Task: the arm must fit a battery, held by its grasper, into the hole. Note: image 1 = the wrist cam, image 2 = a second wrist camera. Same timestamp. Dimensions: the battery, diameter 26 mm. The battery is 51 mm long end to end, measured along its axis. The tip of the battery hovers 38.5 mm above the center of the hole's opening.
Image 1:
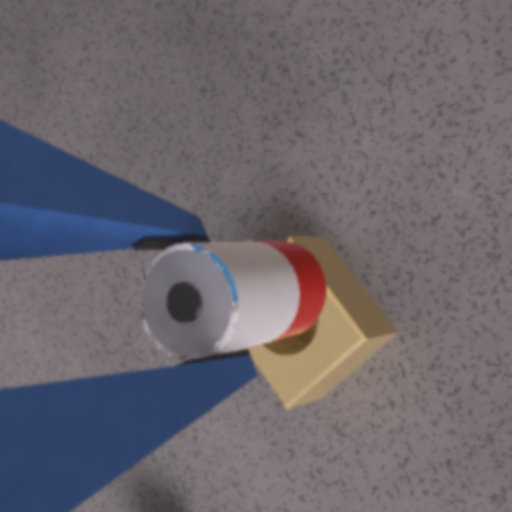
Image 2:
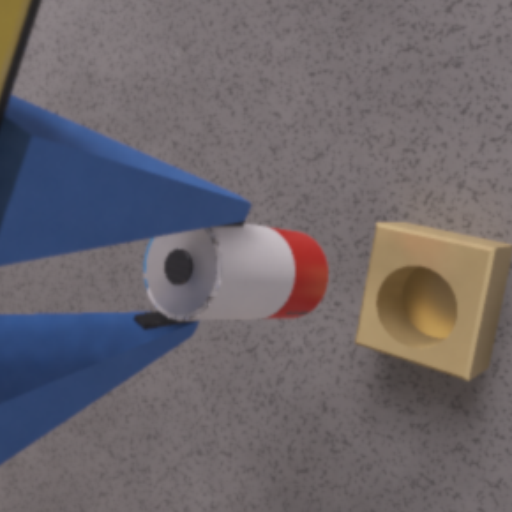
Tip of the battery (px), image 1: (282, 288)
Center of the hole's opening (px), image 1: (283, 315)
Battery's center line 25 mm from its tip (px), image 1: (239, 294)
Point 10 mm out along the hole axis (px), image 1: (266, 317)
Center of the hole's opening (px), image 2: (415, 306)
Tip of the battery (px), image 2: (291, 274)
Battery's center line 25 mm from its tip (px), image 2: (241, 271)
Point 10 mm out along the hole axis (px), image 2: (404, 310)
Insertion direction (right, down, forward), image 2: [0.60, 0.00, 0.80]
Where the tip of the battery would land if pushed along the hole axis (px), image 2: (346, 266)
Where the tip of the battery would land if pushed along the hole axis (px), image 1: (348, 282)

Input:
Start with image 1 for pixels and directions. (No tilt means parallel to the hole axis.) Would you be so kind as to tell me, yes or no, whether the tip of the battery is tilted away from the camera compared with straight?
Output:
Yes

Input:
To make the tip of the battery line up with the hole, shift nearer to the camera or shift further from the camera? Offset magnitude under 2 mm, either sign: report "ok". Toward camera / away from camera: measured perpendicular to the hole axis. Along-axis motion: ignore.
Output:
Further

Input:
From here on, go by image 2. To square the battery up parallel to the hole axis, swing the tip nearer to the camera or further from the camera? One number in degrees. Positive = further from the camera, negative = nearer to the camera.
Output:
2

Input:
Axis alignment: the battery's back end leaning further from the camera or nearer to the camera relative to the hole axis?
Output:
Further
